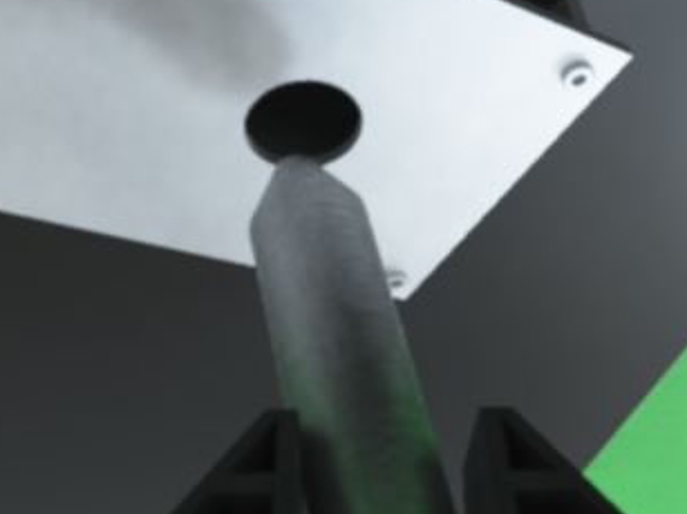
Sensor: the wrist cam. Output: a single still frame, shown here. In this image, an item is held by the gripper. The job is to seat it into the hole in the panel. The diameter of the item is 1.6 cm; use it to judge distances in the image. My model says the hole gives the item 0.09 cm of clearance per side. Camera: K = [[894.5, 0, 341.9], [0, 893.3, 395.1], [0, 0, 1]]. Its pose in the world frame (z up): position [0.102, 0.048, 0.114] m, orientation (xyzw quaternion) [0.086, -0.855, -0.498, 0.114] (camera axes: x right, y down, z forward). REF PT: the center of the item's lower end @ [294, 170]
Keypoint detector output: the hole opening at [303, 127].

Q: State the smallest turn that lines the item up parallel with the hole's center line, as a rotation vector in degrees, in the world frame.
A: [-2, 6, 0]

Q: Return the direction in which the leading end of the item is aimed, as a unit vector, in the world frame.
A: [0.10, 0.03, -0.99]

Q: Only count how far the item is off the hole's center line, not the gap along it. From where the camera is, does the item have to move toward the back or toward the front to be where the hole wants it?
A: back

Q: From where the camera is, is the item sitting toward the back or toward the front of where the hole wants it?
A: front

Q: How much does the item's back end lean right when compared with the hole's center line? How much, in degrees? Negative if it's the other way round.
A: 6

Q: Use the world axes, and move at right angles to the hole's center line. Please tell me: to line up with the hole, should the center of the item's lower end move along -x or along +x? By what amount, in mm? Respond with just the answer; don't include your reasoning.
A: 3.0 mm -x

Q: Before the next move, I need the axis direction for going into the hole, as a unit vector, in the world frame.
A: [0.00, 0.00, -1.00]
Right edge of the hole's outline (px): [363, 120]
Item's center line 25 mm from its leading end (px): [332, 318]
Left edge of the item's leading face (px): [274, 174]
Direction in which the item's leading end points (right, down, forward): [-0.21, -0.86, 0.47]
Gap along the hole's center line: 11.5 mm
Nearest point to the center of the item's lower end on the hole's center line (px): [310, 186]
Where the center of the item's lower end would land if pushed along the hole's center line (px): [288, 110]
